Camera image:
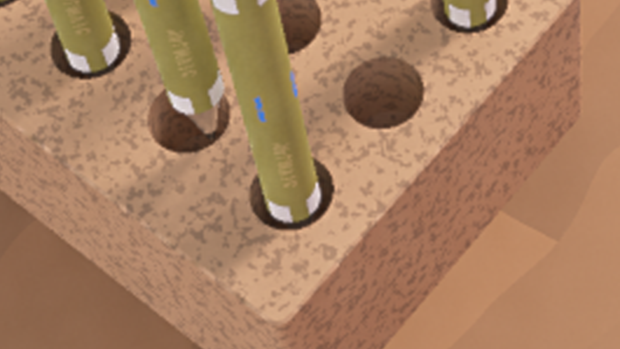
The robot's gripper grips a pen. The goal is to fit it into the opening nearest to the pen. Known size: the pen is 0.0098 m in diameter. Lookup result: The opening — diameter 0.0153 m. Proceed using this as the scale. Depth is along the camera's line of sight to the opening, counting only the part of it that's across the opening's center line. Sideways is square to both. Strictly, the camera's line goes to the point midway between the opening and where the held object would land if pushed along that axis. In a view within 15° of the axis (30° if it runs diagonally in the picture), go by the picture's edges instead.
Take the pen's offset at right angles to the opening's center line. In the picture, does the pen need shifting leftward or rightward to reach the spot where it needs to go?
It needs shifting leftward.
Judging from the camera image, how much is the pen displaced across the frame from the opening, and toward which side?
2.8 mm toward the right
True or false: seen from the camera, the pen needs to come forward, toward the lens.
False
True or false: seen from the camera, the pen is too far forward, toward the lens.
True
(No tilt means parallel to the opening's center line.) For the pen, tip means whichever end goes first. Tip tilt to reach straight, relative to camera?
2° toward the camera.
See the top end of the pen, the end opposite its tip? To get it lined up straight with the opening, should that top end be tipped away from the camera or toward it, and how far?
Away from the camera, 2 degrees.
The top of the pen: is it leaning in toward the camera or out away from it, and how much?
In toward the camera, 2 degrees
